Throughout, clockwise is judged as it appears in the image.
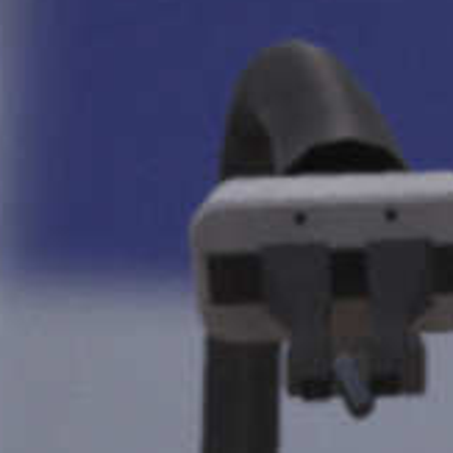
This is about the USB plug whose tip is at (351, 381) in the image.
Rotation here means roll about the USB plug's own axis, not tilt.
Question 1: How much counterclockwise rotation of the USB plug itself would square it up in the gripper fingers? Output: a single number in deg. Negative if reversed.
-23
